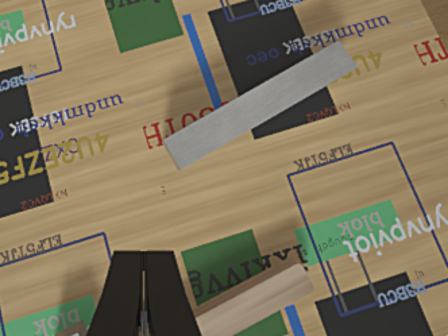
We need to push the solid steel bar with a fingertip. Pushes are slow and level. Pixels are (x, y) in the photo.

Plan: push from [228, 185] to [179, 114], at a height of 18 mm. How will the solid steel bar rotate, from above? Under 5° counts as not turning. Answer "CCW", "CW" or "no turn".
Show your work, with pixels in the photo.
In the photo, it goes mostly up.
The center of mass is at [256, 106].
The push's line passes left of the center of mass.
Pushing up, left of the center of mass, turns it clockwise.
Answer: CW
